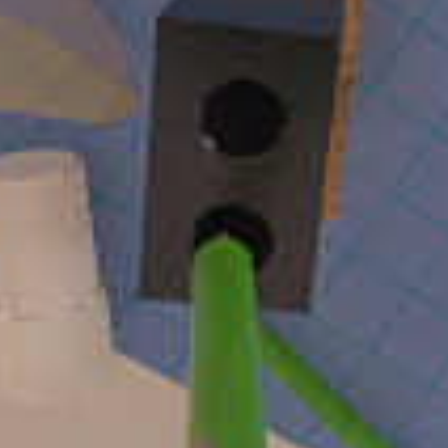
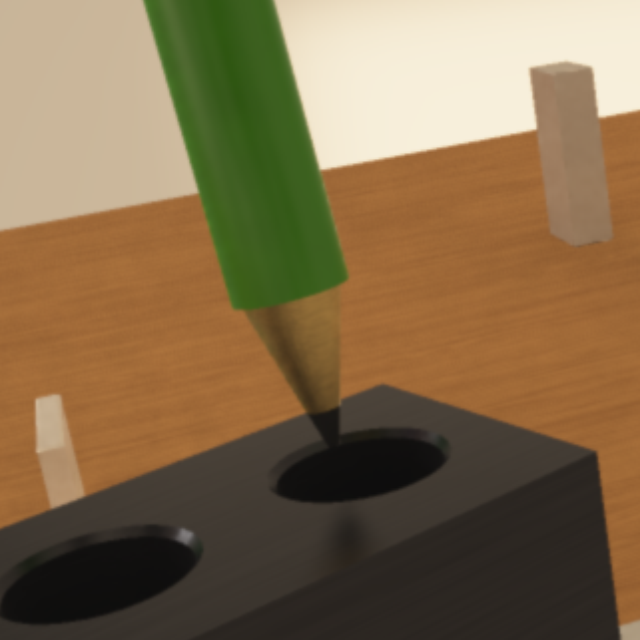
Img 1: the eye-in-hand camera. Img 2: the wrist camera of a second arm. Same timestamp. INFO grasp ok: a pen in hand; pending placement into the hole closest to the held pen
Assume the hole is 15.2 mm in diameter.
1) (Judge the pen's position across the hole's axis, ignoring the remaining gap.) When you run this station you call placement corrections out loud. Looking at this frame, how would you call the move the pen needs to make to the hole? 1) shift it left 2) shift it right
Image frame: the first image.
2
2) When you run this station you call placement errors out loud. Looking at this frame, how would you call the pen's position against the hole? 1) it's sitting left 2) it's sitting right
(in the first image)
1
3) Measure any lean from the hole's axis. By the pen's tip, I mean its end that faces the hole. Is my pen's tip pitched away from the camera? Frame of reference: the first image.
Yes.
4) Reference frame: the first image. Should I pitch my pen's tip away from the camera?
No.
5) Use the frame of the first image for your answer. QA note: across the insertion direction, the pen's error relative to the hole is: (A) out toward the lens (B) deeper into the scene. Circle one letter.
A
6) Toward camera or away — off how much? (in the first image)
2.8 mm toward the camera.
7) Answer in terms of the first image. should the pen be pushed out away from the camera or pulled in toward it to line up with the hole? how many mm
pushed out away from the camera, 2.8 mm
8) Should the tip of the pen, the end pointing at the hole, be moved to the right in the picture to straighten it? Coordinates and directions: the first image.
Yes
